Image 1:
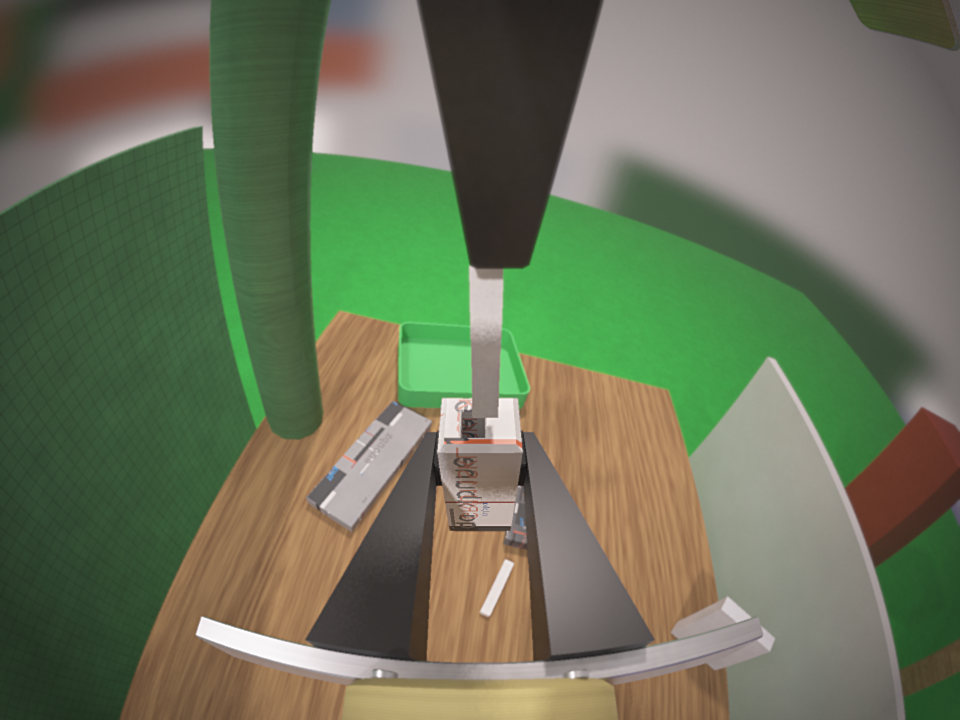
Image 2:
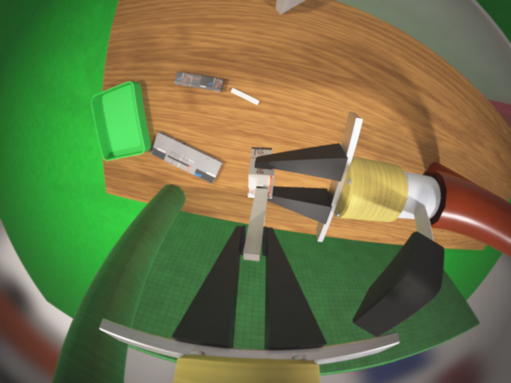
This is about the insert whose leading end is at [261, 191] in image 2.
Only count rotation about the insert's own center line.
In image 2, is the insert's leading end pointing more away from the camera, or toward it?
Away
